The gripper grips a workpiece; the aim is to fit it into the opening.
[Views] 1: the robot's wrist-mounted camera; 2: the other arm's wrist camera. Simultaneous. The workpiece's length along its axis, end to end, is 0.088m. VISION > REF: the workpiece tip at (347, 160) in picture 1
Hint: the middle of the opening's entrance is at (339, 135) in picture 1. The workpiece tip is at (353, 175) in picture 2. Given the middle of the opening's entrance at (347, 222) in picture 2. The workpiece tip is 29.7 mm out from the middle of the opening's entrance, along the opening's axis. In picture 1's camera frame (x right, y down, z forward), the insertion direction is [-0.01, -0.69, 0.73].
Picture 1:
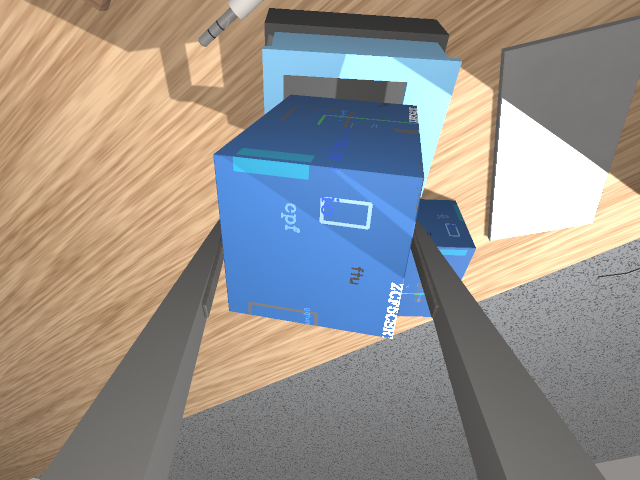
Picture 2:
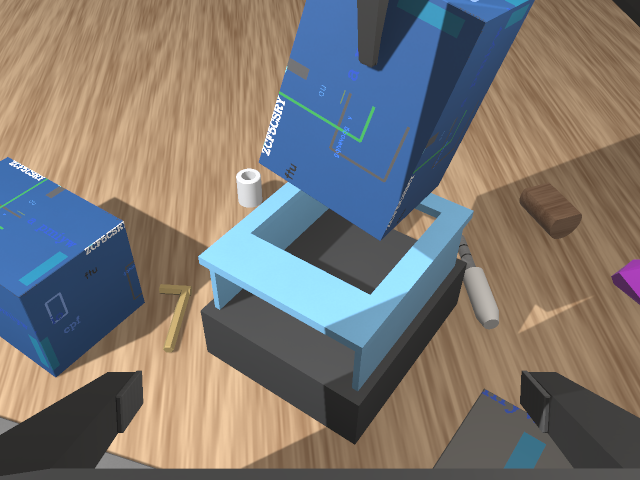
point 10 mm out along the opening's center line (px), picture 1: (340, 144)
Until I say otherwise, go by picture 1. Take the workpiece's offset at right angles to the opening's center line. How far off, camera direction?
2 mm too close to the camera.
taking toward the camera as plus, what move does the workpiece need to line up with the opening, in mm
-2 mm
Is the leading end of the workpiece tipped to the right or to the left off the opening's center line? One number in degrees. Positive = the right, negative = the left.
+10
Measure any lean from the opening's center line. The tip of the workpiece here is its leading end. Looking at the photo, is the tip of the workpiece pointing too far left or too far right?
It's pointing too far right.
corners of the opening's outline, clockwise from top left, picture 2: (250, 233), (330, 164), (441, 212), (370, 294)
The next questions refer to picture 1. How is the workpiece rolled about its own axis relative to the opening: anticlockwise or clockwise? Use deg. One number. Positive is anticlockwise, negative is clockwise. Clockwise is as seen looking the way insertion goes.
+2
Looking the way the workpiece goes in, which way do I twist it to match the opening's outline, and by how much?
Clockwise, 2°
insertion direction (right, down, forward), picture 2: [-0.01, 0.73, 0.69]
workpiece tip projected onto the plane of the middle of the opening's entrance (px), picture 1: (343, 131)
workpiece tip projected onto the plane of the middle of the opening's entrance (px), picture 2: (349, 227)
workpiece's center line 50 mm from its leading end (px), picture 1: (331, 203)
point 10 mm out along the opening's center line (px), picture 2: (348, 206)
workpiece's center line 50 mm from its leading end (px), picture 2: (396, 69)
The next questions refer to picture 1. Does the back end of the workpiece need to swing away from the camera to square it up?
Yes
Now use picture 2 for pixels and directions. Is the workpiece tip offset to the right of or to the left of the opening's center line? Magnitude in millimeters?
right, 1 mm
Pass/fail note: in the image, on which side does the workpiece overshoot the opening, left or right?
Right
